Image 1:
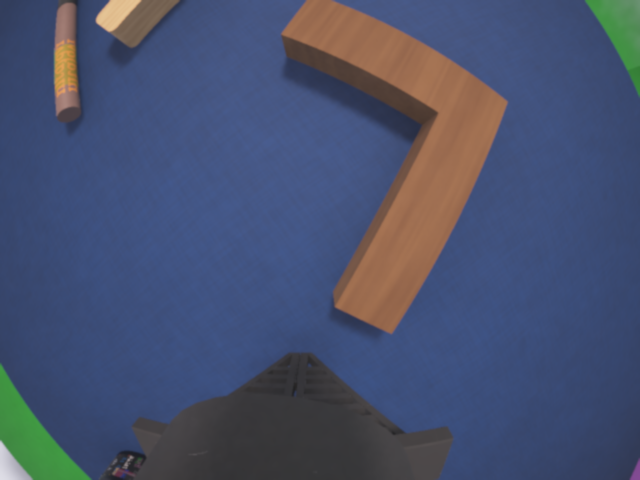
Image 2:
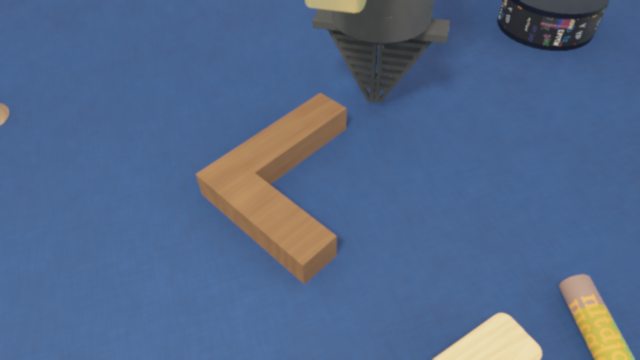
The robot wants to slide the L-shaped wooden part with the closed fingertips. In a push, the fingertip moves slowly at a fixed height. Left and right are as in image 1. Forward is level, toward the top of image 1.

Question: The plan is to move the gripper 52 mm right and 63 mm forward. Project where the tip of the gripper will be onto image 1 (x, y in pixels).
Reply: (422, 218)

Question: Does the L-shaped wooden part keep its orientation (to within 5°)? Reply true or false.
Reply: false

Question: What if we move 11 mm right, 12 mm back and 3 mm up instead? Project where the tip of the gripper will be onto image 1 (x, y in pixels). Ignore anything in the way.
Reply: (324, 380)

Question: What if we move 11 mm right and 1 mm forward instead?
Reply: (324, 354)
